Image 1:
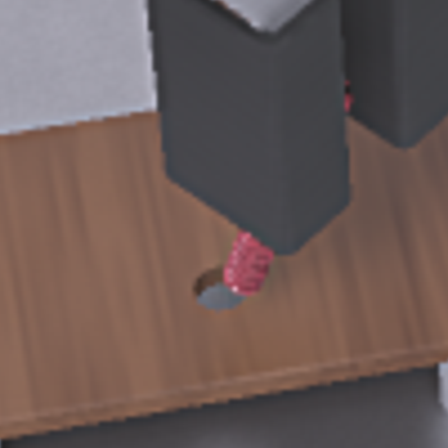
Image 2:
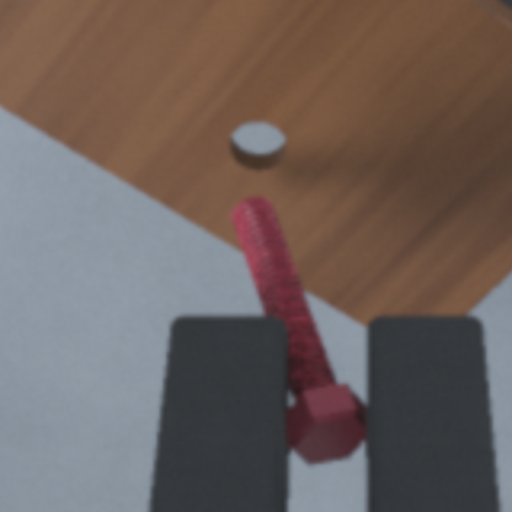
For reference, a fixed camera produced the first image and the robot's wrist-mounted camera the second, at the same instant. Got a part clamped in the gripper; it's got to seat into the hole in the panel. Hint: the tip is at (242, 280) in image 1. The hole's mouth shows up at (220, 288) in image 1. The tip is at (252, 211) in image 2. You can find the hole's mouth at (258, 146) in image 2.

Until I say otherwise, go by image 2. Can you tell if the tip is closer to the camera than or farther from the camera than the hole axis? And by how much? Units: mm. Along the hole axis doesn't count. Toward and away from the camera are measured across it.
farther, 4 mm
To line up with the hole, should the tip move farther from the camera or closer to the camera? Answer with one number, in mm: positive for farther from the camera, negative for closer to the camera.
-4
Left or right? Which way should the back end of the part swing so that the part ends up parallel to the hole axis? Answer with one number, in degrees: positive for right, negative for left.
-17
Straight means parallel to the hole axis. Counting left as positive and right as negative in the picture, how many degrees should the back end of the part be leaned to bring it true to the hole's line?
17°
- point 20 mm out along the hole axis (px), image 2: (248, 284)
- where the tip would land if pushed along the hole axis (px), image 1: (245, 311)
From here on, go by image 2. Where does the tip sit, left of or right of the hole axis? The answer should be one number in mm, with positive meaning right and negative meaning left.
0
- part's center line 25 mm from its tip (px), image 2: (326, 423)
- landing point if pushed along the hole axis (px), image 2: (254, 180)
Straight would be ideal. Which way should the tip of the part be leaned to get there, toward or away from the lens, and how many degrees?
Away from the lens, 8°
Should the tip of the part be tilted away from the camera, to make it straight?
Yes
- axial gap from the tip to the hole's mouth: 5 mm
